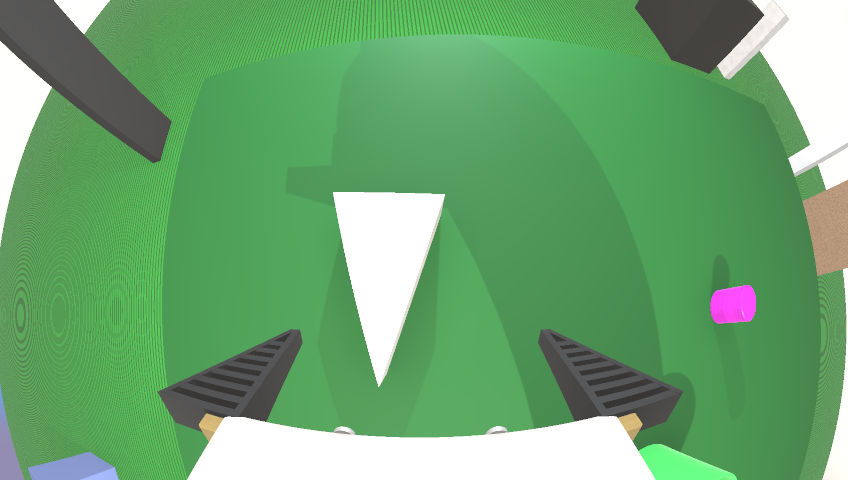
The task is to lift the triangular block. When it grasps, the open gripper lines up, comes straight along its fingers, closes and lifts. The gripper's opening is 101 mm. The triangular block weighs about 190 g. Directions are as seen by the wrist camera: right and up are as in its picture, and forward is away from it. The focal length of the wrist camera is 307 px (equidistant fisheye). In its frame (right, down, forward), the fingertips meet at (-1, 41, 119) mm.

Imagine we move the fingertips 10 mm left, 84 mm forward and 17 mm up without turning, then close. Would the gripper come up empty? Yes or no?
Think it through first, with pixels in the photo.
Open fingertips: (333, 275) and (481, 275)
Their height above the table: 30 mm
Way in: clear.
The fingers overlap it by 19 mm from their tips.
Width at the pads: 43 mm
Once gripped, the pads press on it about 15° from head-on.
Weight: about 190 g
Center of mass: (387, 260)
The pads can hold that.
Answer: No

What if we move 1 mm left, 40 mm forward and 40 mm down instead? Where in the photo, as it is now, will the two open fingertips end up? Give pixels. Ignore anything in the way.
(331, 380) and (507, 380)

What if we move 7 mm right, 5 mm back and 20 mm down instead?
(316, 384) and (553, 380)
